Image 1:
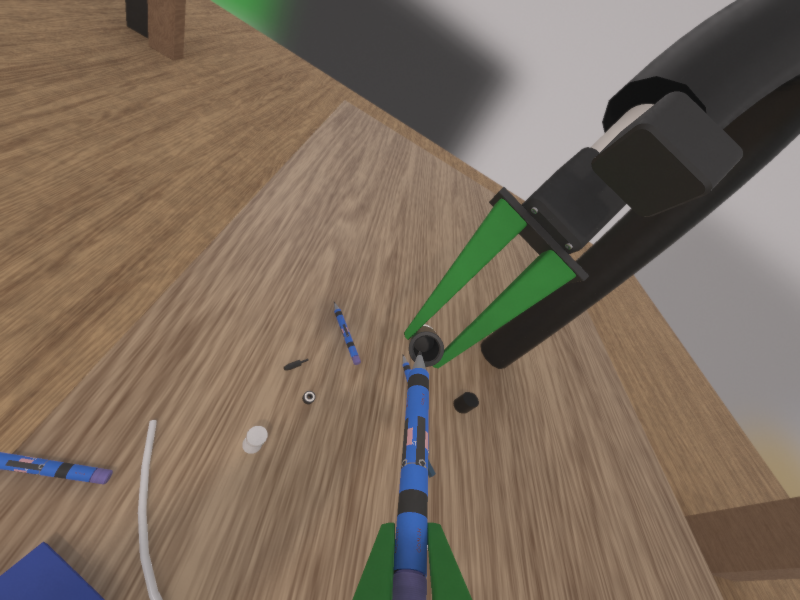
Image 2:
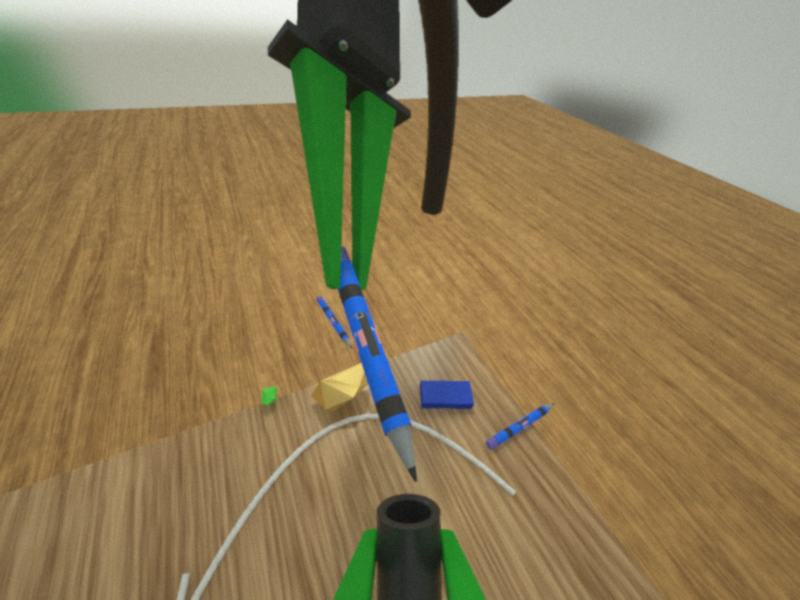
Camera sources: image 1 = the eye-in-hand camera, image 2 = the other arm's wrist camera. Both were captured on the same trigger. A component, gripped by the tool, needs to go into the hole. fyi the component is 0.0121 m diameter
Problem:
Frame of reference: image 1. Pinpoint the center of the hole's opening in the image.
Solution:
(426, 349)
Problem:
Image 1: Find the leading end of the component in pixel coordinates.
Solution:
(419, 351)
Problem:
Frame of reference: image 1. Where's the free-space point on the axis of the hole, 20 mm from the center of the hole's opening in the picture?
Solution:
(428, 354)
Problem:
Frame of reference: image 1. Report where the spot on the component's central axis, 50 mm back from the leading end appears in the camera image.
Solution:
(416, 418)
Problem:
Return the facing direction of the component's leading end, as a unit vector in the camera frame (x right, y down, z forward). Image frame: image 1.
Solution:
[0.08, -0.55, 0.83]
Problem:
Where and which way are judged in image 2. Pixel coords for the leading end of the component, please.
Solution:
(416, 481)
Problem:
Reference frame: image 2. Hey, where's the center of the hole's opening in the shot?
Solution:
(408, 508)
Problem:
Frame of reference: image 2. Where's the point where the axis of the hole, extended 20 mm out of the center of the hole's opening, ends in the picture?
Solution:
(407, 453)
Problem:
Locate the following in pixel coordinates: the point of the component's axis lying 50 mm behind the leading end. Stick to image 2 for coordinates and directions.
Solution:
(376, 367)
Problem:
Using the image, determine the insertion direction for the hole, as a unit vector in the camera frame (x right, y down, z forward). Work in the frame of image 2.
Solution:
[0.01, 0.99, -0.11]
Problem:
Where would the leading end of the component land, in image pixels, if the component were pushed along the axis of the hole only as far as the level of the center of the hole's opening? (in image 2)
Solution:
(416, 503)
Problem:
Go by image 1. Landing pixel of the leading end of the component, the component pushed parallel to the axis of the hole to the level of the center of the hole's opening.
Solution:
(419, 349)
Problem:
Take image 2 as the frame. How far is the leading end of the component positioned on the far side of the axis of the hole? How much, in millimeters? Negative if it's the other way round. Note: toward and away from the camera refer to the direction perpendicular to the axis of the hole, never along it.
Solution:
3.5
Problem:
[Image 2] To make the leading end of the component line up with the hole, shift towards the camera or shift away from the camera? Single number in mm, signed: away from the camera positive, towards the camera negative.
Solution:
-3.5
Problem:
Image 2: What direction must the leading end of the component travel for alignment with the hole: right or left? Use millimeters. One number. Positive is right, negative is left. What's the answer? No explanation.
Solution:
-3.1
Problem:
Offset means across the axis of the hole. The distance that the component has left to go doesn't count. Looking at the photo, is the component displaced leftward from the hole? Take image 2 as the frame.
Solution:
No
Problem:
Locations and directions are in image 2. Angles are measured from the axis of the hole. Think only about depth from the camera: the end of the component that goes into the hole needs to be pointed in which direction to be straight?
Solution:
Away from the camera
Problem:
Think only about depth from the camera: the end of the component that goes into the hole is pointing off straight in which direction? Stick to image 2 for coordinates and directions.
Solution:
Toward the camera
